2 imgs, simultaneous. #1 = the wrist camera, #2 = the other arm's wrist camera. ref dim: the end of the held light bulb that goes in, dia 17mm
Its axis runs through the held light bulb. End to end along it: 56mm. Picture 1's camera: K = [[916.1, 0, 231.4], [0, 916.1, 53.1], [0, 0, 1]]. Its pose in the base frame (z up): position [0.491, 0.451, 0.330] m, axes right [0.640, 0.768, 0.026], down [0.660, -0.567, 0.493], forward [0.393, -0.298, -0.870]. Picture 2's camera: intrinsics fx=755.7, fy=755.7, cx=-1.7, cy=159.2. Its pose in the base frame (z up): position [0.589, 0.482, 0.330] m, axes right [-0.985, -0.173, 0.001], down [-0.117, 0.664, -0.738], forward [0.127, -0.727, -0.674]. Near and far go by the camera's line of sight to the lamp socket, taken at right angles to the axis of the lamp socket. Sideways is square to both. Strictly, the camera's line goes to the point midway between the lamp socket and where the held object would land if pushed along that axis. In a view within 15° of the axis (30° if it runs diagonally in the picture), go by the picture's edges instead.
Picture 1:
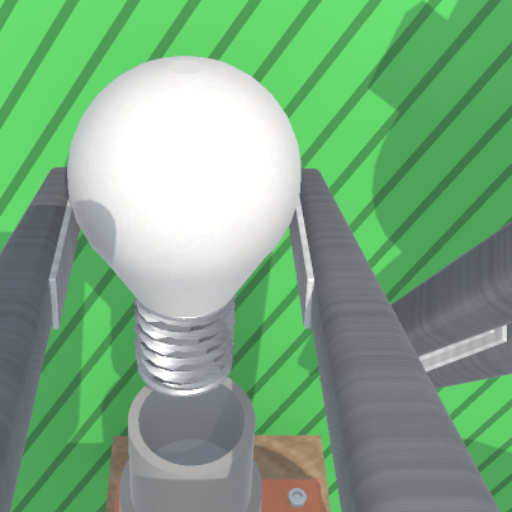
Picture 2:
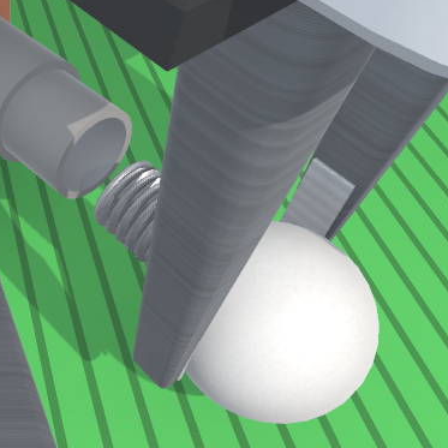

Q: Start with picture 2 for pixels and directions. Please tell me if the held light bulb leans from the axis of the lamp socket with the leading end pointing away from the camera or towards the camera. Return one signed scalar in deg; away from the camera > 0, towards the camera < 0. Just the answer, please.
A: -5

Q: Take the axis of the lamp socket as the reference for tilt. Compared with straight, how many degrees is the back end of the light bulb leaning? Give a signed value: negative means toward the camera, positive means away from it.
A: +5°

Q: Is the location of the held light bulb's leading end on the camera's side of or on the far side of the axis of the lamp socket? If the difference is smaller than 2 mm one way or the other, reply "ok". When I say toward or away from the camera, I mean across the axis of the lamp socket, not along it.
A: Far side

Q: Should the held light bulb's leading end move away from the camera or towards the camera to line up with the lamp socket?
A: Towards

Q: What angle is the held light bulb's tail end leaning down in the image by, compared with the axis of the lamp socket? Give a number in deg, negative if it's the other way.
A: 3

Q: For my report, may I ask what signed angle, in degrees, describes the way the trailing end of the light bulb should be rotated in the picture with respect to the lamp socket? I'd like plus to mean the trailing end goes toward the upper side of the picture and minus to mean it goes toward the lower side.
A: +3°

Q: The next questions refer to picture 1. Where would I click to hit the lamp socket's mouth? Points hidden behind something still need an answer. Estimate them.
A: [191, 418]

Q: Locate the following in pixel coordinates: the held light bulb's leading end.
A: [184, 363]

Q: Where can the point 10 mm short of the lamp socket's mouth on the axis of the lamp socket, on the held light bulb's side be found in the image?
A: [192, 378]

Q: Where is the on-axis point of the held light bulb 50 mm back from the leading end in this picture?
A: [185, 104]

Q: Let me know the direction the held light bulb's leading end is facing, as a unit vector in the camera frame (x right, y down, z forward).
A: [-0.02, 0.92, 0.40]

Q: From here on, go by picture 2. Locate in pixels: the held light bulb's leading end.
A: [121, 190]

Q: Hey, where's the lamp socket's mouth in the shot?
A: [94, 155]

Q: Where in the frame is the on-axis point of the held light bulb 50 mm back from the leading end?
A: [322, 366]

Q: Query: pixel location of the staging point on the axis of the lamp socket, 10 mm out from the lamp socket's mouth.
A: [129, 181]

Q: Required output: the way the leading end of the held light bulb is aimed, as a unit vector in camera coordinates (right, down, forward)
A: [-0.62, -0.60, 0.50]

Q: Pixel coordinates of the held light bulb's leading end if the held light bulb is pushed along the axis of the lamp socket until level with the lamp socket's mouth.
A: [97, 171]

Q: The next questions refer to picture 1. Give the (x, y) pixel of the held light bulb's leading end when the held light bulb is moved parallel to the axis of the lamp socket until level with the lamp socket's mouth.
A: [184, 392]

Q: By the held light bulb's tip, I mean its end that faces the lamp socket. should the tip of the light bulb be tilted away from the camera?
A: yes

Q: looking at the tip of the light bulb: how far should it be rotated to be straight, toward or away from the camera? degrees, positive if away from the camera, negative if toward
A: +6°
